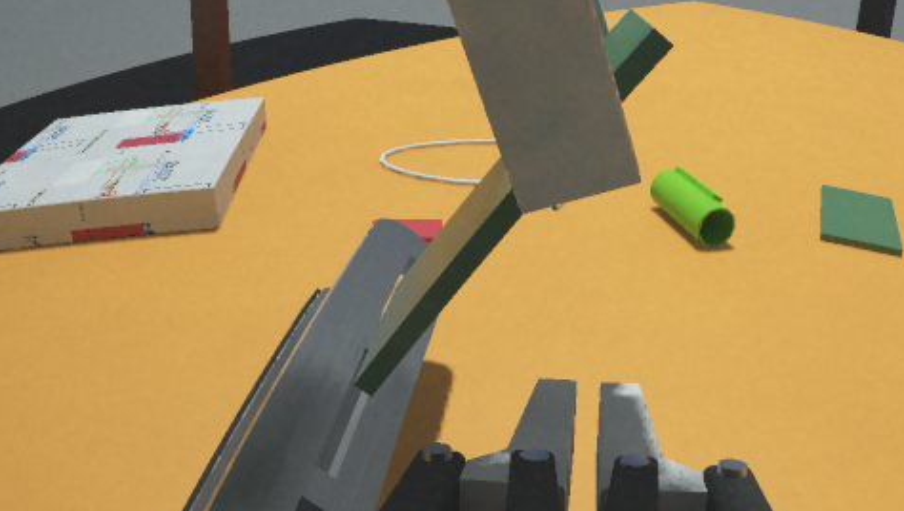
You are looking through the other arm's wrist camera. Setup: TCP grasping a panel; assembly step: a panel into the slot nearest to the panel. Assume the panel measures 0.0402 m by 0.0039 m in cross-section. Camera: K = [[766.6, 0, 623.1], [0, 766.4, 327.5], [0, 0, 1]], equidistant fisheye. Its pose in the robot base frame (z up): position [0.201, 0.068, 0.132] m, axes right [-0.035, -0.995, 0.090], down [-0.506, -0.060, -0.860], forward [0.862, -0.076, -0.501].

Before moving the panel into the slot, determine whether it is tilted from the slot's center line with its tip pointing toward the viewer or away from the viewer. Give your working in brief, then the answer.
Tip at [384, 335]
50 mm back along its center line: [546, 139]
If it were straight, that would be at [554, 151]
The difference has a component of 3.6 px away from the viewer
At about 1.45 px/mm, that's 3.6 / 1.45 = 2.5 mm
Its rear end leans asin(2.5 / 50) = 3° that way, so its tip points toward the viewer
Answer: Toward
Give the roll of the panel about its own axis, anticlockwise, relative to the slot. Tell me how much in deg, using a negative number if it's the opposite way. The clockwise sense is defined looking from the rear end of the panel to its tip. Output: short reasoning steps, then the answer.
Across its tip, its midline runs from [376, 330] to [392, 341]
Matched to the slot, that would run from [376, 330] to [392, 341]
So it's rolled about 0°
Answer: 0
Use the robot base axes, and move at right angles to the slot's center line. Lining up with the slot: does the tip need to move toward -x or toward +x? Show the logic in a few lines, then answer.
Move to the right ≈ 4.5 mm, along [-0.19, -0.76, -0.62]
Move away from the viewer ≈ -0.2 mm, along [0.98, -0.15, -0.12]
x: 4.5 × -0.19 + -0.2 × 0.98 = -1.1 mm
Answer: -x
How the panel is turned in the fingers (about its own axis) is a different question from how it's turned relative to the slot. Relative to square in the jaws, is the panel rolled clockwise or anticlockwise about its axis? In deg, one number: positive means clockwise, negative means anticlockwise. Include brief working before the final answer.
Across its tip, its midline runs from [376, 330] to [392, 341]
Square in the fingers, that would run from [376, 330] to [392, 341]
So it's rolled about 0°
Answer: 0
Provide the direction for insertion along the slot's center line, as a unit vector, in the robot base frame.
[0.00, 0.63, -0.78]
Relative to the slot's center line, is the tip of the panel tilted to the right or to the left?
Right
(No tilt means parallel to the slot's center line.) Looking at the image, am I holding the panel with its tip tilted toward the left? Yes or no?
No
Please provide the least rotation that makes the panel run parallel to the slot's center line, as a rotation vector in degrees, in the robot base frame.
[2, -3, -2]
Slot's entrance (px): [351, 406]
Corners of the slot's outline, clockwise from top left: [366, 347], [383, 360], [335, 478], [314, 464]
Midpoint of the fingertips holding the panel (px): [583, 139]
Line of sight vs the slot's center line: 51°
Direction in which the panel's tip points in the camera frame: [-0.66, 0.68, 0.31]
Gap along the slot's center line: 18.5 mm
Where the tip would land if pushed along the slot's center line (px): [336, 391]
